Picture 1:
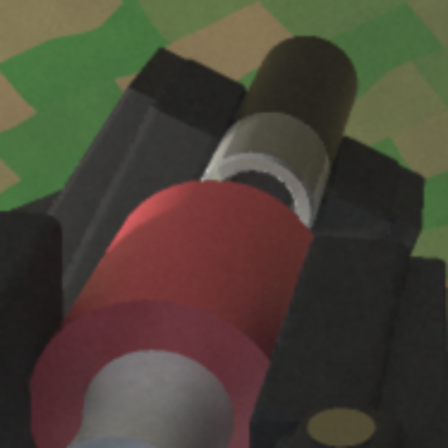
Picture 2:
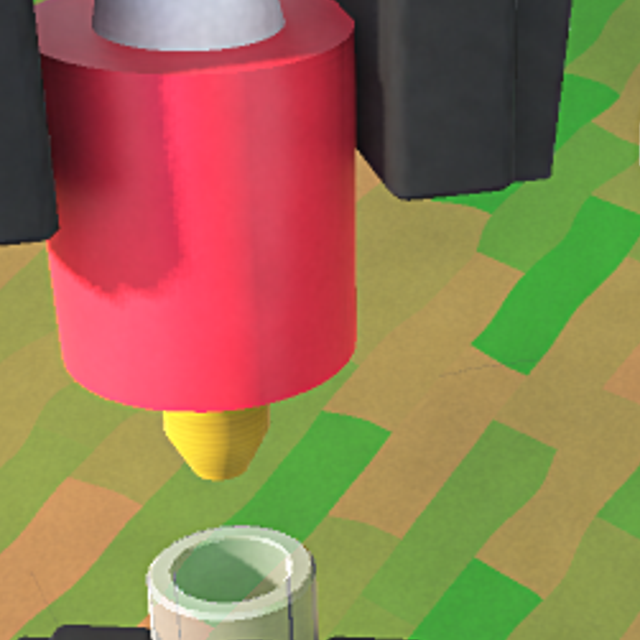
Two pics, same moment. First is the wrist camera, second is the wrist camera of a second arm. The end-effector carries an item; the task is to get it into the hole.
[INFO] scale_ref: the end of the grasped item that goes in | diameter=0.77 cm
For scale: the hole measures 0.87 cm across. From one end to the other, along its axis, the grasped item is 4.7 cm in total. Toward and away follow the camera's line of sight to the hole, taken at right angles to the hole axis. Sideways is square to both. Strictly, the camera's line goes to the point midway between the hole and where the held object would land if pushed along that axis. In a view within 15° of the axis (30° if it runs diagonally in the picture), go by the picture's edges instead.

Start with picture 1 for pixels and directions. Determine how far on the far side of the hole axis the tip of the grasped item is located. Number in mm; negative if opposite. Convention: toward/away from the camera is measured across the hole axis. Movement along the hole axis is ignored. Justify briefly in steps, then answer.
Picture 1: tip at (240, 229), hole at (254, 208)
Picture 2: tip at (221, 466), hole at (231, 567)
Let g be the gap along the axis, d the offset away from picture 1's camera, and s the offset to the right in picture 1
s ≈ -0.5 mm
In picture 1 it looks 2.4 mm out along the axis: 0.47 g + 0.88 d = 2.4
In picture 2 it looks 7.7 mm out along the axis: 0.83 g - 0.55 d - 0.09 s = 7.7
Solving: g = 8.1 mm, d = -1.6 mm
Answer: -1.6
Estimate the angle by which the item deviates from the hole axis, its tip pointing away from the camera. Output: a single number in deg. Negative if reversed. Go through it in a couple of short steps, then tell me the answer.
If it were straight, the item would be seen about 29° from end-on
It's seen about 29° from end-on
Its rear end leans 29 - 29 = 0°
Answer: 0
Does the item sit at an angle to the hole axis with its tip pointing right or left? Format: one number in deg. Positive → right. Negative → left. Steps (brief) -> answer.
Tip at (240, 229)
30 mm back along its center line: (171, 388)
If it were straight, that would be at (171, 388)
The difference has a component of 0.0 px left
At about 11.92 px/mm, that's 0.0 / 11.92 = 0.0 mm
Its rear end leans asin(0.0 / 30) = 0° that way
Answer: 0
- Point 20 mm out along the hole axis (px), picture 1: (215, 300)
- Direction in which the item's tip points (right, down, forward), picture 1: [0.01, -0.33, 0.94]
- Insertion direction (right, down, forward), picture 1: [0.01, -0.33, 0.94]
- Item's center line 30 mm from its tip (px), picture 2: (193, 83)
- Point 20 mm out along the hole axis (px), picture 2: (215, 335)
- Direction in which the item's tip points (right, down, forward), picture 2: [-0.06, 0.88, 0.48]
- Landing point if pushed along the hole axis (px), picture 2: (227, 556)
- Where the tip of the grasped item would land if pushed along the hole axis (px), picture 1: (254, 194)
